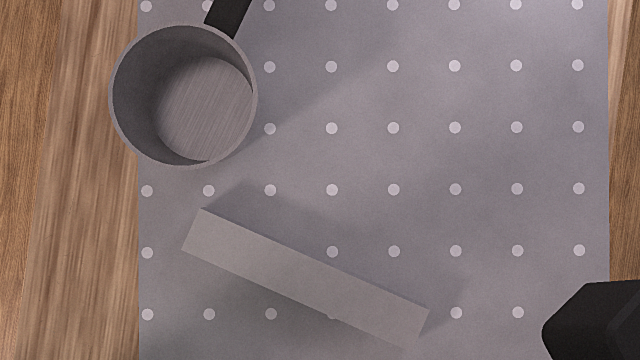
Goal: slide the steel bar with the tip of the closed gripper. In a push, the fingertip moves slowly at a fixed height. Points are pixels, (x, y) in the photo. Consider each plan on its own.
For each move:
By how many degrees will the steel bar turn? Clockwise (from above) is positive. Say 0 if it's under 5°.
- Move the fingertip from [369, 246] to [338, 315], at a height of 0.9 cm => 25
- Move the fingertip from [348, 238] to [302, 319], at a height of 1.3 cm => 33
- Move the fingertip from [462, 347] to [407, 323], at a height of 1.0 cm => 0
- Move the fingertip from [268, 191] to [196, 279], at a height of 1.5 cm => -29
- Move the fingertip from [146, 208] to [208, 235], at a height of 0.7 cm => 0
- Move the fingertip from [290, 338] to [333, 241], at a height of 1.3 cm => -35
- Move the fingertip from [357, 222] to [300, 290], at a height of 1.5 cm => 16
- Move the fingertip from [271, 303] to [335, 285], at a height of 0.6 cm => -8
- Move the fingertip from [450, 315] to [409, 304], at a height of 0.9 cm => 0
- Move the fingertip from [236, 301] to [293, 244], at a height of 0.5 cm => 26
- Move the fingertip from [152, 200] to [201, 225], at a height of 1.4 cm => 0
